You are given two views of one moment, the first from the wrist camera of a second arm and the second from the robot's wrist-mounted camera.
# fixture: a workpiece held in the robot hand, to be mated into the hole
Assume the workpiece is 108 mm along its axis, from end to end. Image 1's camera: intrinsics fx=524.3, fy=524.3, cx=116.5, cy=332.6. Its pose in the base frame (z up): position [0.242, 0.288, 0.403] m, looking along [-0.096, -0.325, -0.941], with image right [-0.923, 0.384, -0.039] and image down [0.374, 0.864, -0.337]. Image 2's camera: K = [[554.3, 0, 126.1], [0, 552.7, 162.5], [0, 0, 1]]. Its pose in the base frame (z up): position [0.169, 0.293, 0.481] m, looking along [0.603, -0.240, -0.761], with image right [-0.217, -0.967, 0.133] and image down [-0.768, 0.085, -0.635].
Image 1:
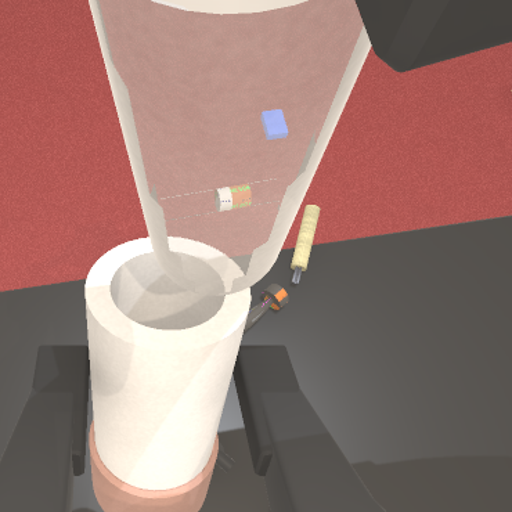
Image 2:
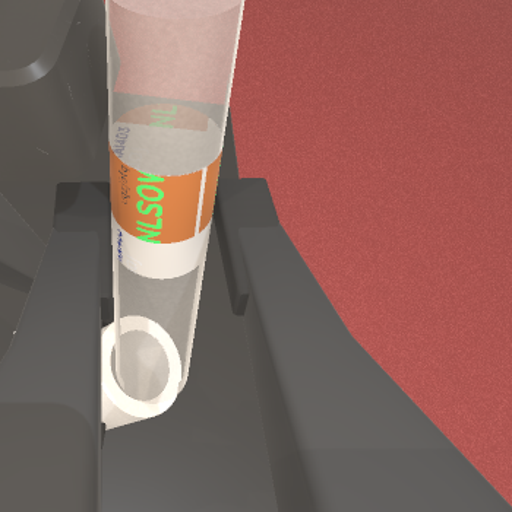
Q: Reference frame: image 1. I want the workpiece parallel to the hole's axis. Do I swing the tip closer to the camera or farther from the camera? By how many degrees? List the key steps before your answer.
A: If it were straight, the workpiece would be seen about 53° from end-on
It's seen about 21° from end-on
Its back end leans 53 - 21 = 32° closer to the camera, so its tip points farther from the camera
So: 32° closer

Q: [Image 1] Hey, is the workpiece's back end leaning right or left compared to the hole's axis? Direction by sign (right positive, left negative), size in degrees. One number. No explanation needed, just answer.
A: -3

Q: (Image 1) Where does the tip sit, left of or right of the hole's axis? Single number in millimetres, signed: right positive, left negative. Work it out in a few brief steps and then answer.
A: Tip at [215, 235], hole at [167, 287]
Gap along the axis ≈ 14.5 mm
Pushed straight in, it lands at [203, 303]
Its miss has a component of 38.3 px right
Scale that way ≈ 5.77 px/mm
Offset = 38.3 / 5.77 = 6.6 mm
So: 6.6

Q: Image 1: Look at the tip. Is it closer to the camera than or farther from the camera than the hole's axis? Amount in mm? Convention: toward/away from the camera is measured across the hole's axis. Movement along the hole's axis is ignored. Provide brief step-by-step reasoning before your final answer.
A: Image 1: tip at [215, 235], hole at [167, 287]
Image 2: tip at [151, 370], hole at [140, 364]
Let g be the gap along the axis, d the offset away from image 1's camera, and s the offset to the right in image 1
s ≈ 6.6 mm
In image 1 it looks 8.5 mm out along the axis: 0.73 g + 0.68 d - 0.03 s = 8.5
In image 2 it looks 2.4 mm across the axis (down is positive): 0.73 d + 0.68 s = 2.4
Solving: g = 14.6 mm, d = -2.9 mm
So: 2.9 mm closer

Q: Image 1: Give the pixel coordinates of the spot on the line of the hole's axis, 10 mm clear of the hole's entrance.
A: [171, 242]

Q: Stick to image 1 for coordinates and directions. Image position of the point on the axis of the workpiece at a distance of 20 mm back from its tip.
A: [220, 171]

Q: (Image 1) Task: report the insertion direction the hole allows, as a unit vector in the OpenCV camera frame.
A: [0.00, 0.67, 0.75]

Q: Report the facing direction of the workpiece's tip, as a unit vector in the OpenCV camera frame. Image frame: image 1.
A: [0.15, 0.18, 0.97]

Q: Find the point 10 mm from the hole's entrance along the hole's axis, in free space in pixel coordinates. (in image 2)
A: [158, 356]

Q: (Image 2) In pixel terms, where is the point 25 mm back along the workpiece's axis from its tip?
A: [154, 318]

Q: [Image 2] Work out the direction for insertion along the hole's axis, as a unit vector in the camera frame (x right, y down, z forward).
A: [-0.48, 0.48, 0.73]

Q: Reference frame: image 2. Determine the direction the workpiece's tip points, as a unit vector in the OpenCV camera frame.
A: [0.00, 0.74, 0.67]

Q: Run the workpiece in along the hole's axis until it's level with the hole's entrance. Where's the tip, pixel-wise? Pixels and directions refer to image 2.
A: [125, 380]
